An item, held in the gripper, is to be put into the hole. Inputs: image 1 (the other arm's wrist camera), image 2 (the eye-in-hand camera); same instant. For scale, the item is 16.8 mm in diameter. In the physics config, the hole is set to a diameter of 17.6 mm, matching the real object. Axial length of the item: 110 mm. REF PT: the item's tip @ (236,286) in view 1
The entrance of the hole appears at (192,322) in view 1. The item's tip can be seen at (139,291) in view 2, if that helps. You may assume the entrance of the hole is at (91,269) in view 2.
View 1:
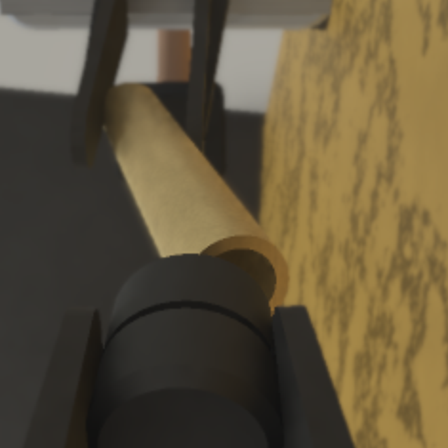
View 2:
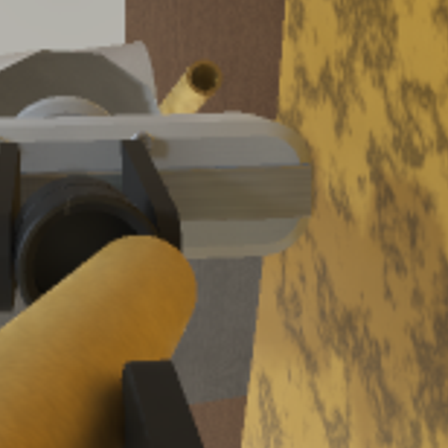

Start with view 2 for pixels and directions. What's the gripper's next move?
Tilt the item's rear end 15.1 degrees right, pivoting on its tip. Move the item 0.65 cm left and 0.22 cm toward the top of the picture. Then guide it straight in.
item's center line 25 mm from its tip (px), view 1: (198,224)
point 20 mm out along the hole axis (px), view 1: (196,259)
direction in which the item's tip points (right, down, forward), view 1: [0.24, 0.24, -0.94]
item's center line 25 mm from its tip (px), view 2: (113,324)
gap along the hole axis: 0.67 cm
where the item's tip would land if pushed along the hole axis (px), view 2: (134,283)
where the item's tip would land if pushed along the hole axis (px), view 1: (237,309)
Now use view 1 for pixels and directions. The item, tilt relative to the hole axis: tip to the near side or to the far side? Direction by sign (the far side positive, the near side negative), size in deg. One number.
-2.5
